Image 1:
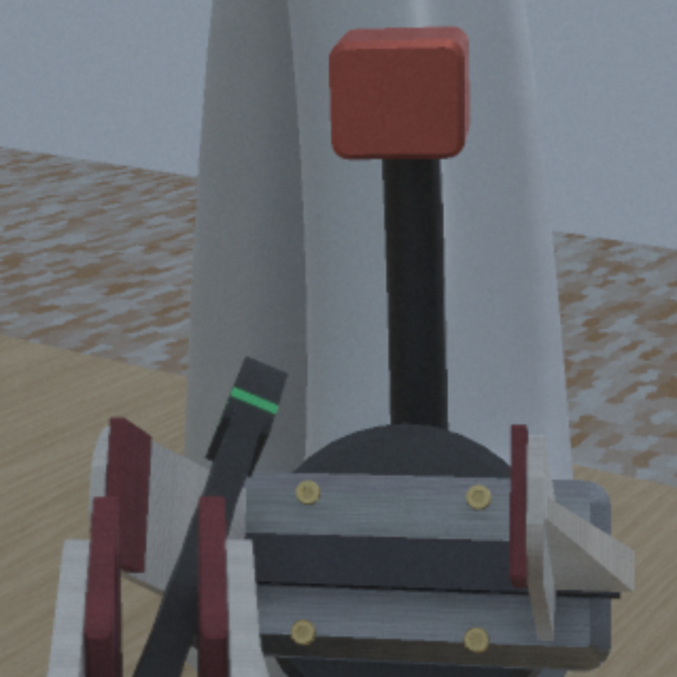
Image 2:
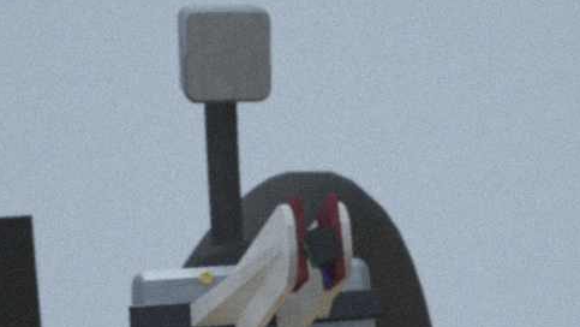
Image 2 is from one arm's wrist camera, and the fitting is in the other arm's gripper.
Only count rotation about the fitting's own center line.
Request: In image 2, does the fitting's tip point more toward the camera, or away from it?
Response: toward
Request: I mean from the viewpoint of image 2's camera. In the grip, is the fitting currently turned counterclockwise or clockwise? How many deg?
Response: 21 degrees counterclockwise
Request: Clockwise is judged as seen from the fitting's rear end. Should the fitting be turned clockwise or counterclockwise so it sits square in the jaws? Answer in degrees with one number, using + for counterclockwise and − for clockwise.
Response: +21
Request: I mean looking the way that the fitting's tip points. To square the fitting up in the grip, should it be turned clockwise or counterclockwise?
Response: counterclockwise
